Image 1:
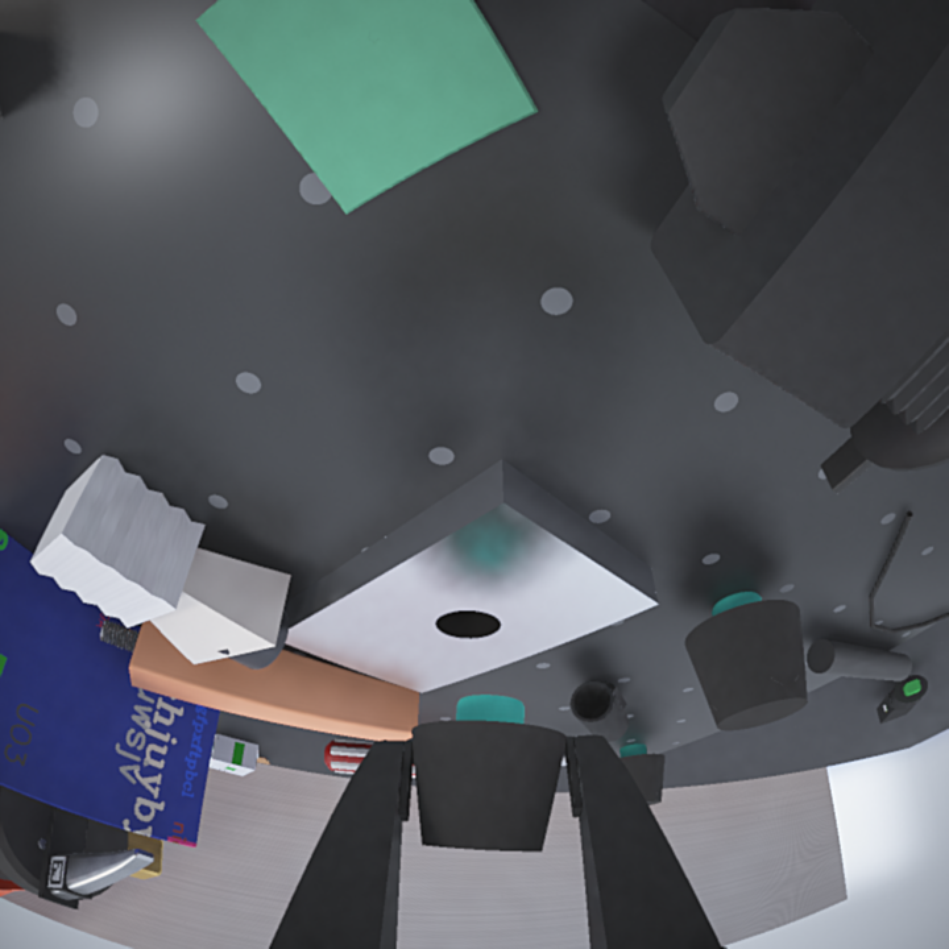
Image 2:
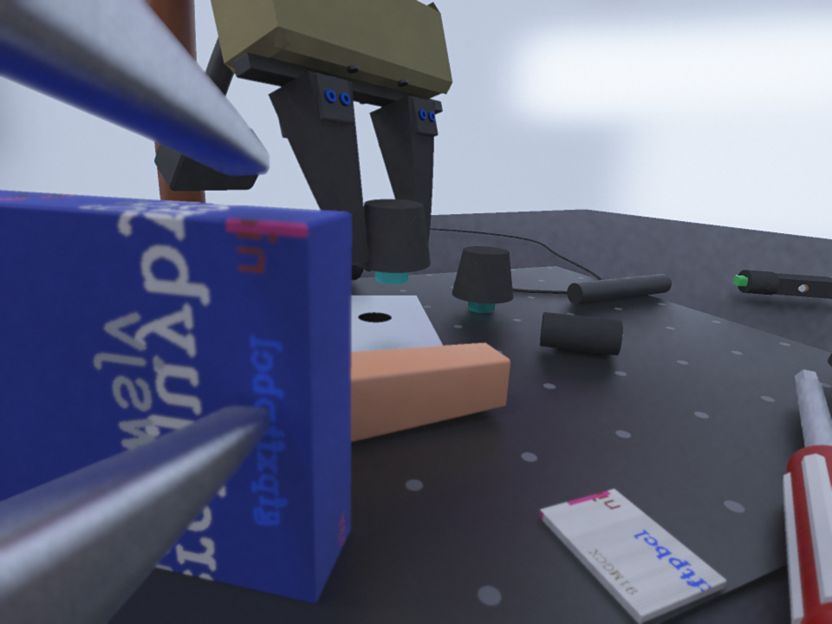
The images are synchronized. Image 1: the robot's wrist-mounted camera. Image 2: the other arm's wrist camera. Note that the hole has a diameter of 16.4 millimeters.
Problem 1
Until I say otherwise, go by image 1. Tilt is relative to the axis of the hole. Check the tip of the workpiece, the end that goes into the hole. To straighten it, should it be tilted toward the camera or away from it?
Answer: Away from it
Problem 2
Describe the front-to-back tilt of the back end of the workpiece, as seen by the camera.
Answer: Leaning away from the camera
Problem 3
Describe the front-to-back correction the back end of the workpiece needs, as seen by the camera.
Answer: Leaning toward the camera
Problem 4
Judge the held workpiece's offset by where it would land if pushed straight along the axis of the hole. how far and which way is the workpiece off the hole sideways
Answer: 5.6 mm right
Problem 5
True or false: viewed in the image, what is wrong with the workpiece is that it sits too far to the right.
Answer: True
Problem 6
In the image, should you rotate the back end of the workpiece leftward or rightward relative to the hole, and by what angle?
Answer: Rightward, 3°
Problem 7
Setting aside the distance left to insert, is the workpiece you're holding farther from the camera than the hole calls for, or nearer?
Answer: Farther
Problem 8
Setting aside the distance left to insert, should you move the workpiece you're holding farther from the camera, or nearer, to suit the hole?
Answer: Nearer
